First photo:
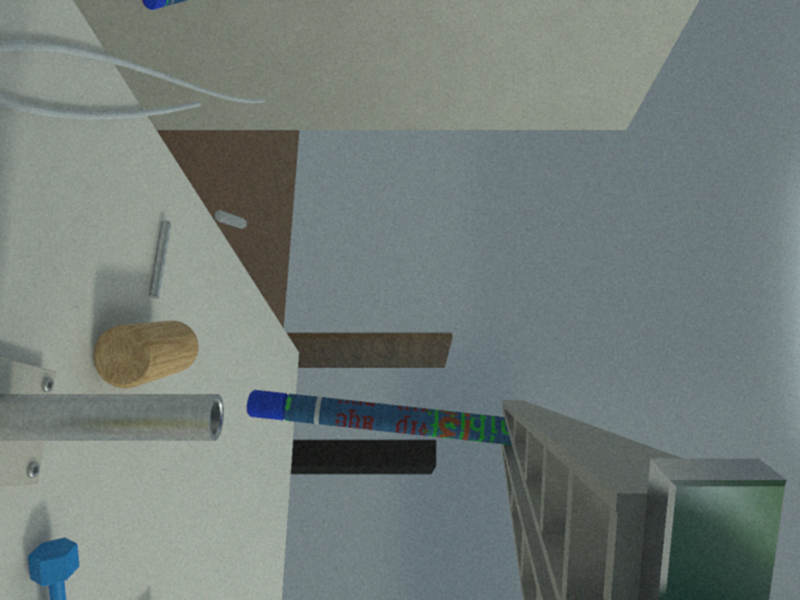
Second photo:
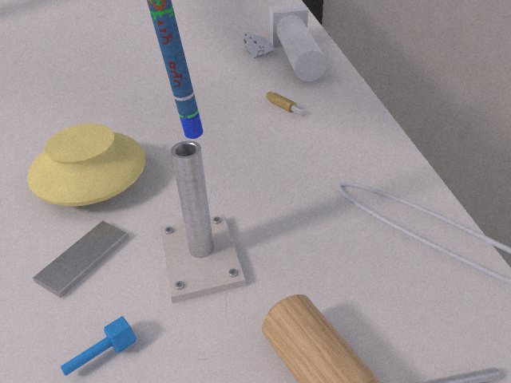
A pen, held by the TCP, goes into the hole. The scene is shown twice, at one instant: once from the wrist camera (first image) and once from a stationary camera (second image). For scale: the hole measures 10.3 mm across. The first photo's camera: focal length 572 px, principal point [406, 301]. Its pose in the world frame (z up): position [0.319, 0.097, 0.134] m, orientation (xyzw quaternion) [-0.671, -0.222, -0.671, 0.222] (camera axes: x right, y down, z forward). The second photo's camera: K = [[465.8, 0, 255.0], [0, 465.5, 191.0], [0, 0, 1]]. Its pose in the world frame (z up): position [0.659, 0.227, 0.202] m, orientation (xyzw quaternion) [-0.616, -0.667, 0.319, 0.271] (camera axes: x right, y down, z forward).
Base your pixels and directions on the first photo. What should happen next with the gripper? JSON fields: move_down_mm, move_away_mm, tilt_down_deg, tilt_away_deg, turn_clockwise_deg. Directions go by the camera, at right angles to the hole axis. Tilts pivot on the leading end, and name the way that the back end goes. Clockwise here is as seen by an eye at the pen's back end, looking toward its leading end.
{"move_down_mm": 4.4, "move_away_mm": -3.1, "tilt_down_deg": -6, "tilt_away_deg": -2, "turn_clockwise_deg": 0}
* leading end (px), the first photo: [249, 402]
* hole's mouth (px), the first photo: [216, 417]
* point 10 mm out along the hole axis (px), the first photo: [248, 417]
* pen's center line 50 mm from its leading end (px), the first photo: [406, 420]
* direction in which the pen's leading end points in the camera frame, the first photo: [-0.99, -0.11, -0.02]
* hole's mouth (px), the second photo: [186, 149]
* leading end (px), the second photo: [194, 134]
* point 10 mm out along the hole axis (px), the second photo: [183, 131]
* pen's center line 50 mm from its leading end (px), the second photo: [167, 31]
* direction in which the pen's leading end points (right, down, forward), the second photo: [0.12, 0.71, 0.70]
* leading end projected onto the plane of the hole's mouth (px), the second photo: [196, 150]
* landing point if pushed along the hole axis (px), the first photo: [220, 402]

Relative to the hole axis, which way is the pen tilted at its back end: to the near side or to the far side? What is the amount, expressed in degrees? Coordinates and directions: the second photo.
near side, 3°
